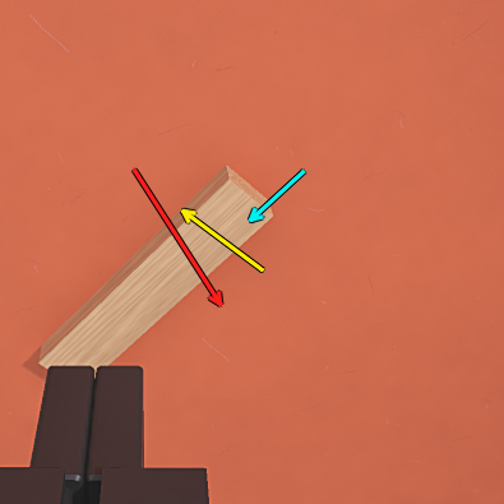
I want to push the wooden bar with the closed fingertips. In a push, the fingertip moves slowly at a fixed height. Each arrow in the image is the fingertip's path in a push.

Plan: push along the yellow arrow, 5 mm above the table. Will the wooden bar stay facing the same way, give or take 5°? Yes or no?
No
